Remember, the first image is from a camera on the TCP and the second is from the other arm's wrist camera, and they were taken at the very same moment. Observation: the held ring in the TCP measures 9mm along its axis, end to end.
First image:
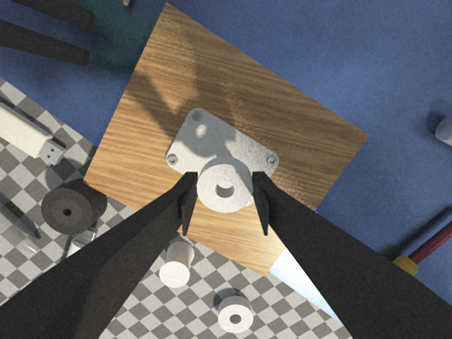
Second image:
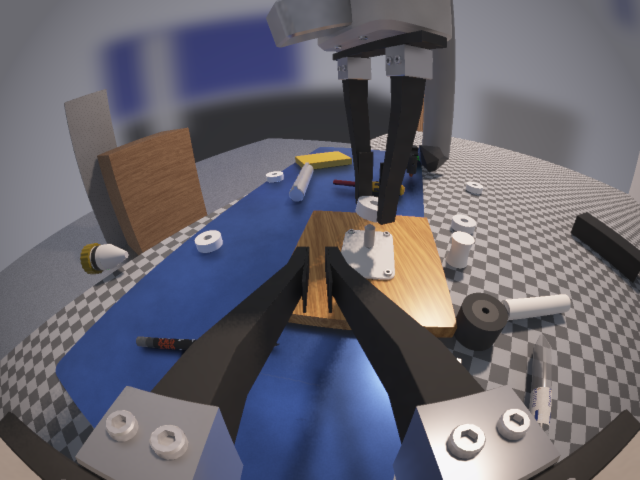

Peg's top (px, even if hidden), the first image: (231, 174)
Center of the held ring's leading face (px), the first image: (225, 180)
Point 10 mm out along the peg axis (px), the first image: (232, 179)
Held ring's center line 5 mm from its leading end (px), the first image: (225, 185)
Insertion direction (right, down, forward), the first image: [0.00, -0.26, 0.97]
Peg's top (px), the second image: (370, 225)
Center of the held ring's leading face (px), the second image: (373, 214)
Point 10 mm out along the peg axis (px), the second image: (370, 214)
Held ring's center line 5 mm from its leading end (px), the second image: (374, 208)
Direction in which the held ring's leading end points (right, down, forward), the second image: [-0.16, 0.84, 0.52]
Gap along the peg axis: 11 mm
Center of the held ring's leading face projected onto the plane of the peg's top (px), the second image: (372, 227)
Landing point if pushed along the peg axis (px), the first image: (225, 174)
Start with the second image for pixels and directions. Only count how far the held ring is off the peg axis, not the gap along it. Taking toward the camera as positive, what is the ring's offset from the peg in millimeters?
3 mm
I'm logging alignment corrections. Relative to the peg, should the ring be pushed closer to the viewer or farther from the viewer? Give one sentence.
It should be pushed farther from the viewer.
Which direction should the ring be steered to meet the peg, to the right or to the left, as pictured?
It should be steered to the left.
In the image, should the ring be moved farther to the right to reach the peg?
No
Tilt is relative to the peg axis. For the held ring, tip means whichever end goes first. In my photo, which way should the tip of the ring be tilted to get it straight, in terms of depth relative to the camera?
Away from the camera
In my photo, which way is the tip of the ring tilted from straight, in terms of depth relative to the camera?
Toward the camera
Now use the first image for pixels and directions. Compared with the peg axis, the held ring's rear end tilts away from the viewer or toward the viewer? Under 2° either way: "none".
Away
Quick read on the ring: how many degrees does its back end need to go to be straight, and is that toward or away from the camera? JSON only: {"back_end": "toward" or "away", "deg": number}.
{"back_end": "toward", "deg": 11}
